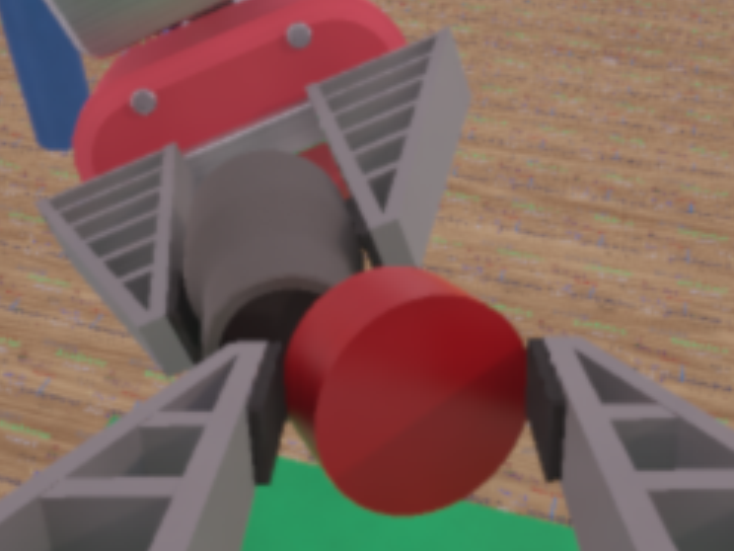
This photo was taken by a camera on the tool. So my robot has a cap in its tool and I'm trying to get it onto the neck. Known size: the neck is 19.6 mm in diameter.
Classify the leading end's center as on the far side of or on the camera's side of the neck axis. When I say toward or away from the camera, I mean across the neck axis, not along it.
far side

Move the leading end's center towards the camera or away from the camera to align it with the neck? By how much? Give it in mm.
2 mm towards

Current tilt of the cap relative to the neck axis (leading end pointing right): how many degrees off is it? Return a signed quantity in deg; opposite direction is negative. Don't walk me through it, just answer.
-13.9

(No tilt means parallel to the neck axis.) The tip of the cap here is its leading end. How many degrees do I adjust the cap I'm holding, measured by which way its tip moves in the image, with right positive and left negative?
13.9°

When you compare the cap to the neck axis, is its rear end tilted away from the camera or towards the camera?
towards

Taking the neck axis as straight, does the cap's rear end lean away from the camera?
no

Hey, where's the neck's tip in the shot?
(289, 352)

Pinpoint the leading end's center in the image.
(385, 369)

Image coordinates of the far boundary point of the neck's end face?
(308, 420)

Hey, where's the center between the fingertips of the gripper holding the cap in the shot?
(404, 375)

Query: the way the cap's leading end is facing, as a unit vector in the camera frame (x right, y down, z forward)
[-0.37, -0.32, 0.87]

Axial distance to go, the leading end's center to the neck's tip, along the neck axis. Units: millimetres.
5 mm

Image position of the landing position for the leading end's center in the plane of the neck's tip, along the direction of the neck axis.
(377, 347)

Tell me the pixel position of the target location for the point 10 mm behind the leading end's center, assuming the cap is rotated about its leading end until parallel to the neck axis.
(402, 418)

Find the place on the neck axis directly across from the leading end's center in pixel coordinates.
(292, 375)
